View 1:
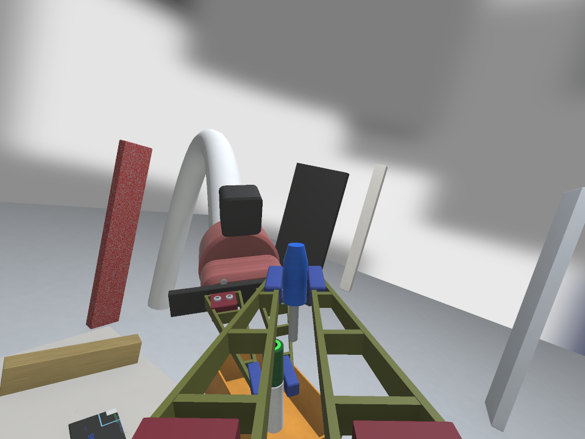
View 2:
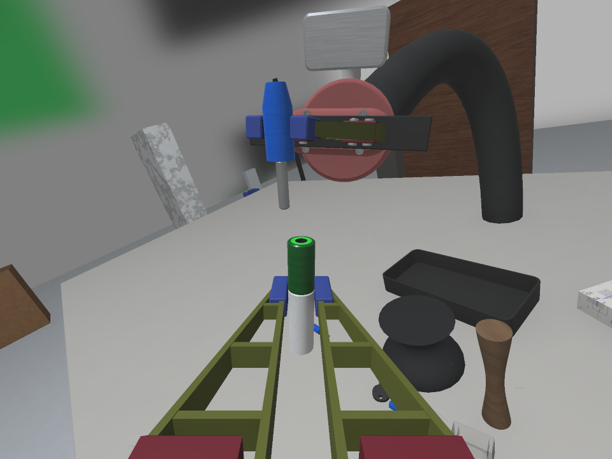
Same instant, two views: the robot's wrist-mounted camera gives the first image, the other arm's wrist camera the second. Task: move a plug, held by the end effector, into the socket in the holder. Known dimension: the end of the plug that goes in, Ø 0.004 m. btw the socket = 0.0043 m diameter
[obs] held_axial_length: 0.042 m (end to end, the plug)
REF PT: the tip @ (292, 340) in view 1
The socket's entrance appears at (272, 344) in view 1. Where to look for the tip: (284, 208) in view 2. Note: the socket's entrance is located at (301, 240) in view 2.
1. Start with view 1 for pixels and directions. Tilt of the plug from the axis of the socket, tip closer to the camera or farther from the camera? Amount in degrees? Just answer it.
4 degrees closer

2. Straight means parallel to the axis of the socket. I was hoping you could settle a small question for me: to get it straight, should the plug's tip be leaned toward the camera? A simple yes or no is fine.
No

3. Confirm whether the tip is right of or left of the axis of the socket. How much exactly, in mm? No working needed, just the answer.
9 mm right

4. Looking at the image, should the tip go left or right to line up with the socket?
Left
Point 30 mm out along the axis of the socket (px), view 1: (272, 285)
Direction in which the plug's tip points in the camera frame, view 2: [0.04, 0.92, 0.39]
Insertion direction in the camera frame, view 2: [0.00, 0.94, 0.35]
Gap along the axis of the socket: 9 mm

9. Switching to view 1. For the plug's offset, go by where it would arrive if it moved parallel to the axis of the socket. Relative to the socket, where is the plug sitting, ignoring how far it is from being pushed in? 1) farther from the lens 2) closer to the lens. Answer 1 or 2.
2

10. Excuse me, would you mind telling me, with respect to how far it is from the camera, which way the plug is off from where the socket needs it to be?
Too near the camera
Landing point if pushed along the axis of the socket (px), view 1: (292, 357)
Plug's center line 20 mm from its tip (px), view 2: (280, 153)
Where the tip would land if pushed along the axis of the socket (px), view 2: (284, 230)
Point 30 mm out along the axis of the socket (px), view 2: (301, 152)
